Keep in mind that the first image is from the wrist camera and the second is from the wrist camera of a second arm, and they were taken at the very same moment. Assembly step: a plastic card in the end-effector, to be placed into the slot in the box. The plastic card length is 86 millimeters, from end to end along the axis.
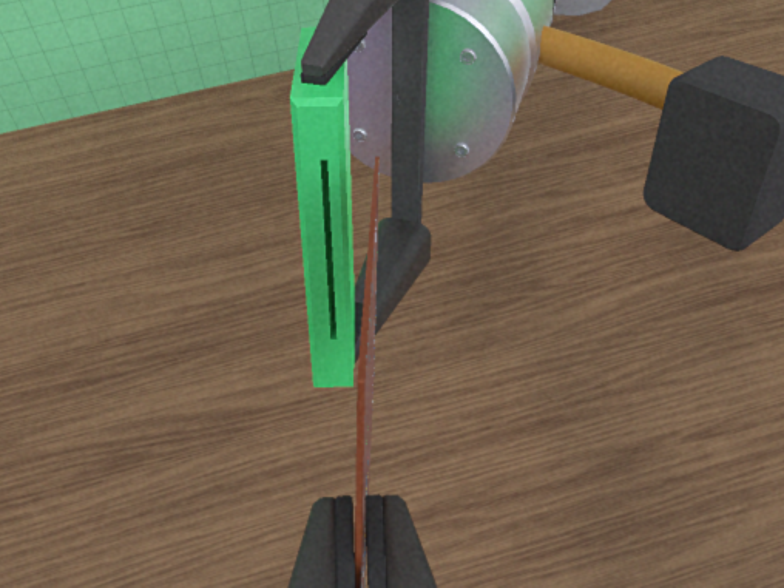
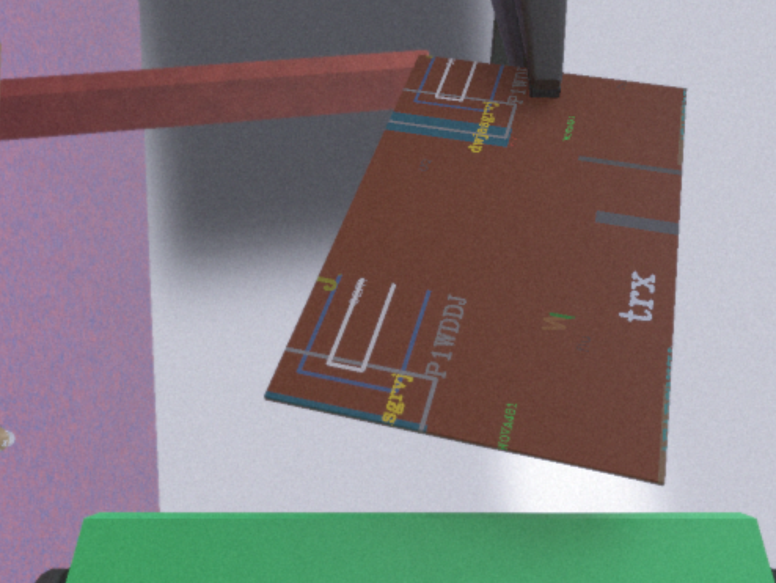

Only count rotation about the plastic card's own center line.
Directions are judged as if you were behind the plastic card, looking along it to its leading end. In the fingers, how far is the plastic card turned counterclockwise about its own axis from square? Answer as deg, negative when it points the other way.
-2
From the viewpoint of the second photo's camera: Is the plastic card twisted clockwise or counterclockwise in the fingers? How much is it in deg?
Counterclockwise, 2 deg
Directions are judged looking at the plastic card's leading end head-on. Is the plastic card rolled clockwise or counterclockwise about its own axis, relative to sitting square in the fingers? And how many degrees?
Counterclockwise, 2 deg
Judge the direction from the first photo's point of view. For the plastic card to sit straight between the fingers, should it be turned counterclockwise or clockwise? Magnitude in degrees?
Counterclockwise, 2 deg
